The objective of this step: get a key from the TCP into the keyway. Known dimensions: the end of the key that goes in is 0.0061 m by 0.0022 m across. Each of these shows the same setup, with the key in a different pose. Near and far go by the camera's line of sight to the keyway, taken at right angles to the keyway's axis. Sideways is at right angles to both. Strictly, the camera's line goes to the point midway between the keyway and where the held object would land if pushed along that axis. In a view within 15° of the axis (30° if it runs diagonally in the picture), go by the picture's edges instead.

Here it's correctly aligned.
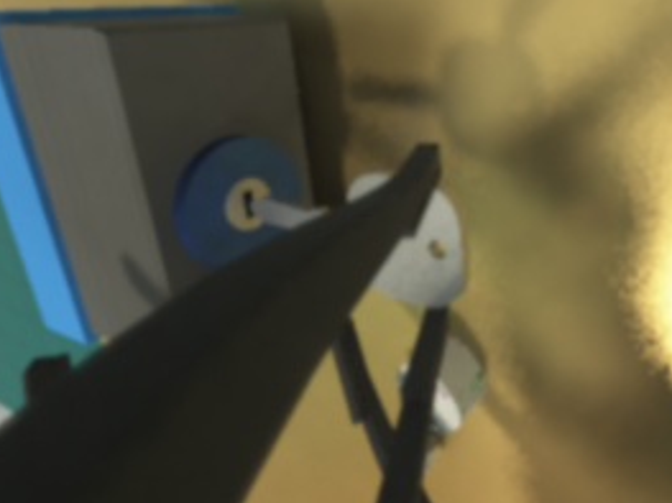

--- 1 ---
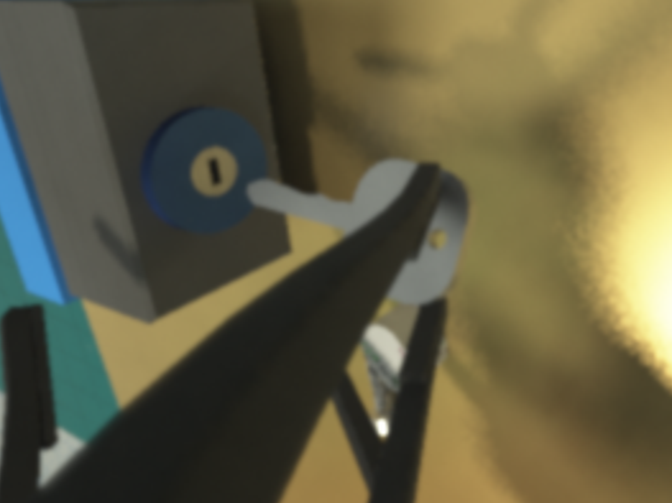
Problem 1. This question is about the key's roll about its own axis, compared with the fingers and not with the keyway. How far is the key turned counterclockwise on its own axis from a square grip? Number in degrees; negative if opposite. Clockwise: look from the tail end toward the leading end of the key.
-29.0
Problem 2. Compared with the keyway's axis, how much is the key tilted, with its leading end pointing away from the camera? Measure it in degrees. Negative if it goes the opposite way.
-1.4
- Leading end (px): (251, 189)

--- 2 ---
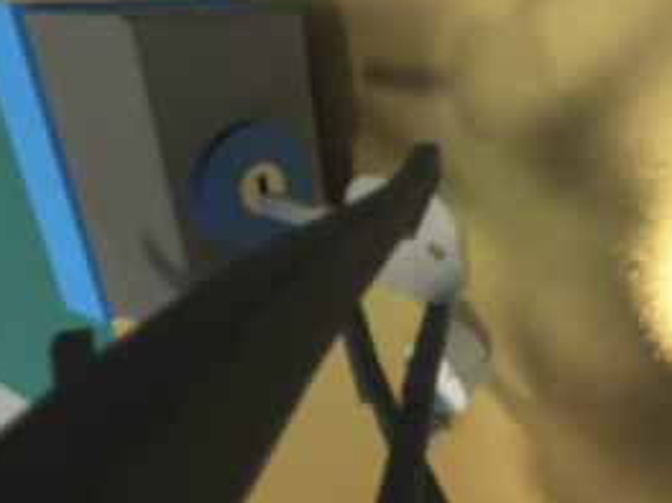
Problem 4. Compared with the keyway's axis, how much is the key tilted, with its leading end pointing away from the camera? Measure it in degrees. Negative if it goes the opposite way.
1.2
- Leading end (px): (260, 200)

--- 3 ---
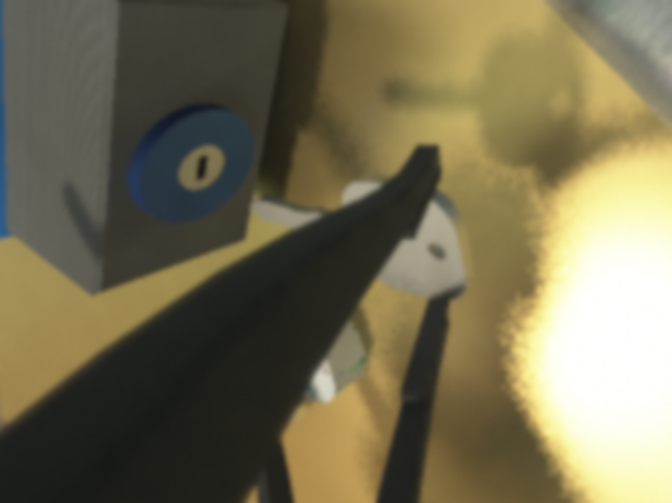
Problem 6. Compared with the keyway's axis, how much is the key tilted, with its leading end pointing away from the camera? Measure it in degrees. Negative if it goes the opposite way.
14.6
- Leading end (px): (254, 205)

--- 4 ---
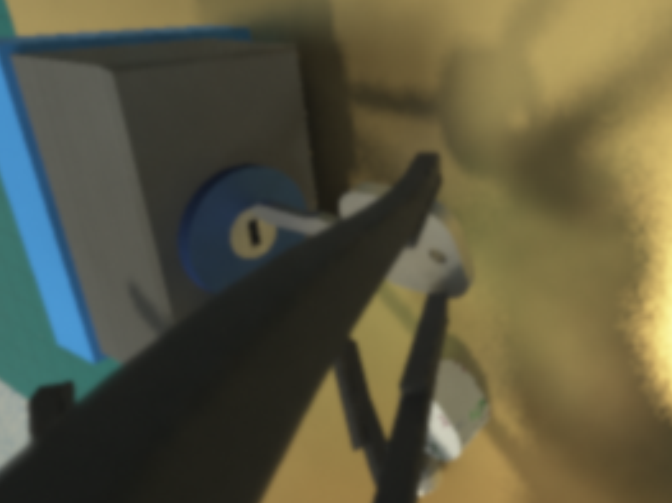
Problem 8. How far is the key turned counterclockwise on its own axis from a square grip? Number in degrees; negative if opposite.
21.6
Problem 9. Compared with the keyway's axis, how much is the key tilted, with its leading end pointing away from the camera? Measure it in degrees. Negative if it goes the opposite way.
-1.6
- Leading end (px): (255, 208)

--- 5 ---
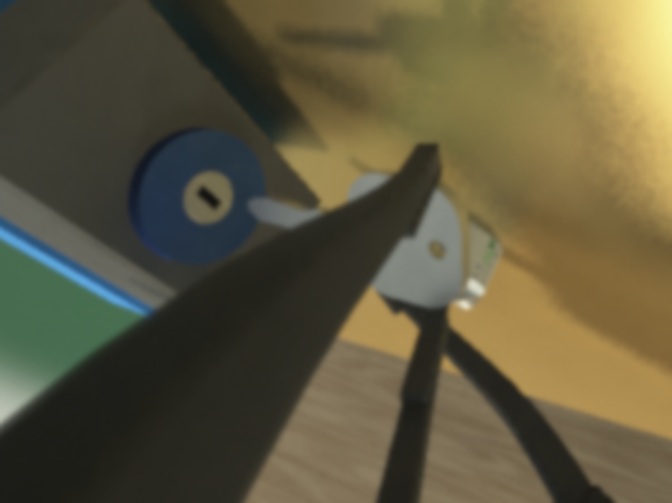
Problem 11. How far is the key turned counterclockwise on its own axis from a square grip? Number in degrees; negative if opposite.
0.0
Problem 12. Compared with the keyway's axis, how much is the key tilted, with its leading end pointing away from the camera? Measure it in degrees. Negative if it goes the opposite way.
-1.0
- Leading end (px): (252, 204)

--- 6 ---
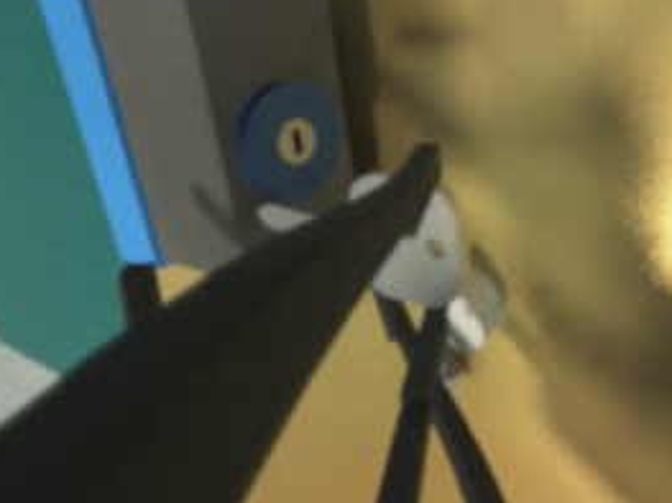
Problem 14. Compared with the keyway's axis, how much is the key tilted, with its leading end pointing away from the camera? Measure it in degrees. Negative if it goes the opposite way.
1.8
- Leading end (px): (262, 212)

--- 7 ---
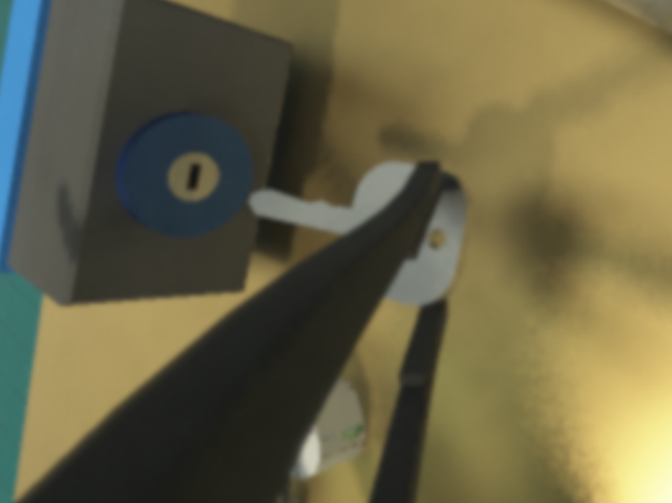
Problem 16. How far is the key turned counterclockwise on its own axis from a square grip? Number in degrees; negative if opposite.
-27.4
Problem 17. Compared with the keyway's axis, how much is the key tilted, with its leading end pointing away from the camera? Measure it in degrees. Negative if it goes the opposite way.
-5.7
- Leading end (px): (253, 199)
